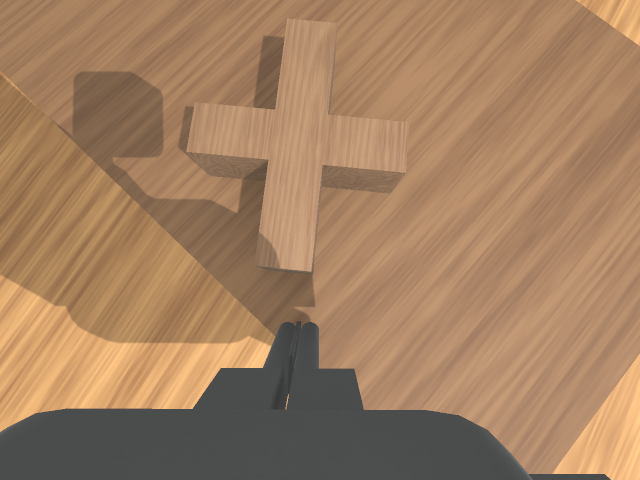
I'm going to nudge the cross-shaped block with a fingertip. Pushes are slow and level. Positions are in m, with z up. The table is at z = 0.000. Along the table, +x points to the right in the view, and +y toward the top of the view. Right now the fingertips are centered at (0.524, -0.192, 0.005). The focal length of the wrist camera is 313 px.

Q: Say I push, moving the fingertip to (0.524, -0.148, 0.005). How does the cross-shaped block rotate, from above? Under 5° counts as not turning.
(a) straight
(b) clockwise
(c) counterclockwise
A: a

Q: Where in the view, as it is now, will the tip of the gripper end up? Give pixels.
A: (301, 246)
